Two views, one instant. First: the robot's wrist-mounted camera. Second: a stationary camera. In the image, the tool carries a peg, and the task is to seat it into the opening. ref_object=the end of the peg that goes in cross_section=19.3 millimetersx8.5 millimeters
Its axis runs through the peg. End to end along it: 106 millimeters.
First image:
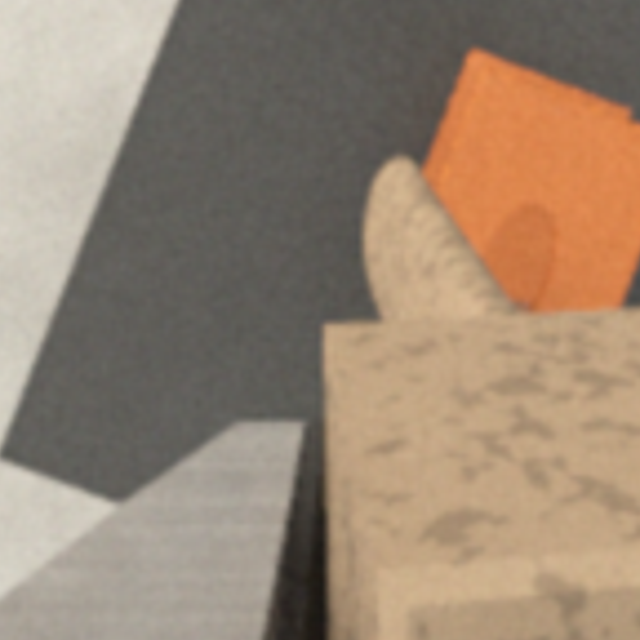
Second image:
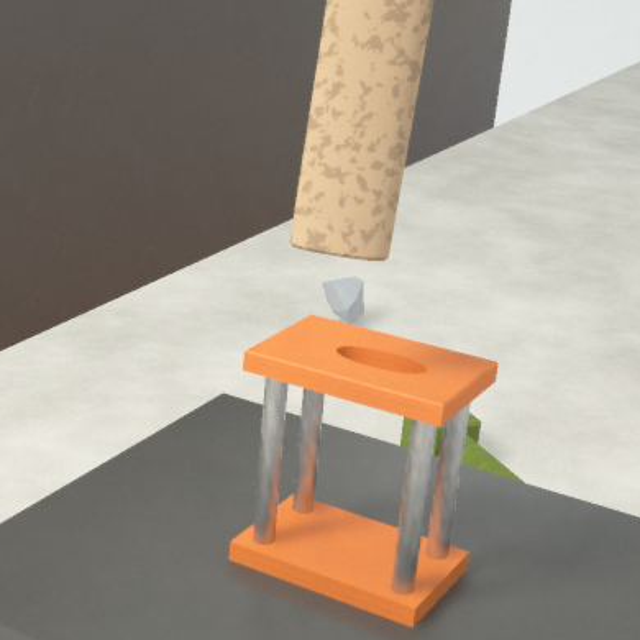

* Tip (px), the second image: x=338, y=253
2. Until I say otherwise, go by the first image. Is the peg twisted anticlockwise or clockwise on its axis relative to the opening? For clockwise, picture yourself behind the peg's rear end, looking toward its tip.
Anticlockwise
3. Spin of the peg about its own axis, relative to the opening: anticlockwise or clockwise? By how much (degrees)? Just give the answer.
Anticlockwise, 22°
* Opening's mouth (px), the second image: x=381, y=359
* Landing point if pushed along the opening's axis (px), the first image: x=402, y=200
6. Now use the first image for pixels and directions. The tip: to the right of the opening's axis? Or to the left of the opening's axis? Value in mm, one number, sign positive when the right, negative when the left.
-15
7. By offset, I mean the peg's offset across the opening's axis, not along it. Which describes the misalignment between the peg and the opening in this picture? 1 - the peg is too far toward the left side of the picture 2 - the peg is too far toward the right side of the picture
1
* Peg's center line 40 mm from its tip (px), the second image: x=373, y=41
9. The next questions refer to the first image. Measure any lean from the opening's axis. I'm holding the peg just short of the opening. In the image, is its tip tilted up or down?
Up
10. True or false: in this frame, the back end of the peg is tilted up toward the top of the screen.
False
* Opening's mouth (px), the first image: x=514, y=273
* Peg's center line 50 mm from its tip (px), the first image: x=473, y=387
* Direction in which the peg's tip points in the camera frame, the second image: [-0.13, 0.95, 0.28]
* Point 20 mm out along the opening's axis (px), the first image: x=525, y=308
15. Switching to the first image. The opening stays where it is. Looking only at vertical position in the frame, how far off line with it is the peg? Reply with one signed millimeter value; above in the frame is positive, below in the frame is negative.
+10 mm
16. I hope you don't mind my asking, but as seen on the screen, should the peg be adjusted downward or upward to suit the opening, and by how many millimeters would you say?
Downward, 10 mm
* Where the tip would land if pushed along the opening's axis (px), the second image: x=325, y=380
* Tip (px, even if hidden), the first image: x=399, y=237
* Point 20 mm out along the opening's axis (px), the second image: x=391, y=269
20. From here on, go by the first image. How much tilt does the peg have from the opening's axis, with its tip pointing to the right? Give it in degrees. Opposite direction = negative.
-8
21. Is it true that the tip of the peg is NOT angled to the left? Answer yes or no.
no
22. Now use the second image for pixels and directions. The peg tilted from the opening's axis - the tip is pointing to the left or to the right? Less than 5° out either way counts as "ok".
ok
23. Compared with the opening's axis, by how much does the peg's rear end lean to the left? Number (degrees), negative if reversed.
-4
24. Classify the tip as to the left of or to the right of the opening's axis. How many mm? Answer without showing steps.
Left, 11 mm
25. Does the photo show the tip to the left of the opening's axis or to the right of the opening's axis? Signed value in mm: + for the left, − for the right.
11
